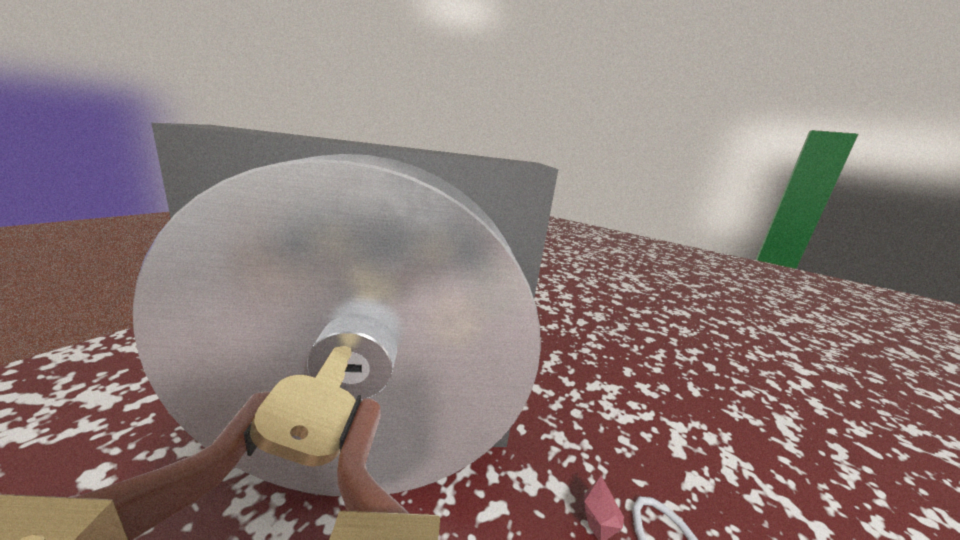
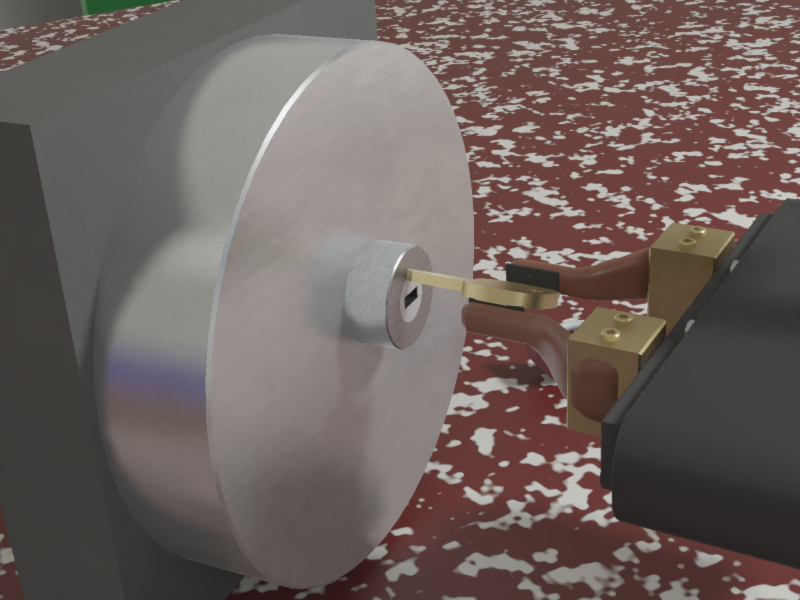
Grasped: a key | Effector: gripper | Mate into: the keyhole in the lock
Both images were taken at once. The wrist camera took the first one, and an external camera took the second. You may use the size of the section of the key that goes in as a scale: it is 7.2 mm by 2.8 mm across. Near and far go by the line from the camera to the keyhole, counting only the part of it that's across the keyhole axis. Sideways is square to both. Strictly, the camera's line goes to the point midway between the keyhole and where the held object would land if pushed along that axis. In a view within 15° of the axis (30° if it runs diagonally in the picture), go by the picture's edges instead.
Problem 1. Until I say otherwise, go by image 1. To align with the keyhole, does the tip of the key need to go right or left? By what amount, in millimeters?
Right, 3.5 mm
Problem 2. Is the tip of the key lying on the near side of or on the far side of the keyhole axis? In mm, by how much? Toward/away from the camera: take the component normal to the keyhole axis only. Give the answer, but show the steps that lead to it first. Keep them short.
Image 1: leading end at (346, 350), keyhole at (349, 368)
Image 2: leading end at (408, 274), keyhole at (410, 297)
Let g be the gap along the axis, d the offset away from image 1's camera, and s the offset to the right in image 1
s ≈ -3.5 mm
In image 1 it looks -5.0 mm out along the axis: 0.63 g + 0.78 d + 0.02 s = -5.0
In image 2 it looks -1.6 mm out along the axis: 0.91 g + 0.06 d + 0.41 s = -1.6
Solving: g = 0.2 mm, d = -6.5 mm
=> Near side, 6.5 mm
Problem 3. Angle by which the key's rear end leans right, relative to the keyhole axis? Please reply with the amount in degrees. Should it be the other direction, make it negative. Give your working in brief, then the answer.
Leading end at (346, 350)
30 mm back along its center line: (307, 418)
If it were straight, that would be at (314, 417)
The difference has a component of 5.9 px left
At about 4.1 px/mm, that's 5.9 / 4.1 = 1.4 mm
Its rear end leans asin(1.4 / 30) = 3° that way, so its leading end points right
=> -3
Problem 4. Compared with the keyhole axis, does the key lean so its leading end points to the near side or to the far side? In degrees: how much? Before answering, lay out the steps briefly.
If it were straight, the key would be seen about 37° from end-on
It's seen about 38° from end-on
Its rear end leans 38 - 37 = 1° to the far side, so its leading end points to the near side
=> Near side, 1 degree
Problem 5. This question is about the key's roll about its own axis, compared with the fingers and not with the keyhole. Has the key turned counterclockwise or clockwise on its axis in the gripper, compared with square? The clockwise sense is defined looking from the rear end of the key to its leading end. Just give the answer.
Clockwise
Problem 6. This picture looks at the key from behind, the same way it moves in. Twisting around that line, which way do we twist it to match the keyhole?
Counterclockwise.
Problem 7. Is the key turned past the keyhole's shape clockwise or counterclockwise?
clockwise
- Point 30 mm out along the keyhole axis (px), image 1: (319, 439)
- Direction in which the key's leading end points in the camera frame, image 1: [-0.03, -0.36, 0.93]
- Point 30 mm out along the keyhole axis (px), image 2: (515, 314)
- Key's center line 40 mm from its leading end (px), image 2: (548, 300)
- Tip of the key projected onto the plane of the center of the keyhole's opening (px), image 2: (407, 274)
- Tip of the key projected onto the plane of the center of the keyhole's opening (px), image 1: (346, 349)
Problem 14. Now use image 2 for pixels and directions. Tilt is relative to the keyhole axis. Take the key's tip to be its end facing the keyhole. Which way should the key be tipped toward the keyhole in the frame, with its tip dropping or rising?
dropping
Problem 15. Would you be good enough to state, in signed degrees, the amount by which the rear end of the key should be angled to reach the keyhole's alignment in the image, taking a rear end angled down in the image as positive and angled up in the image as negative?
-2°
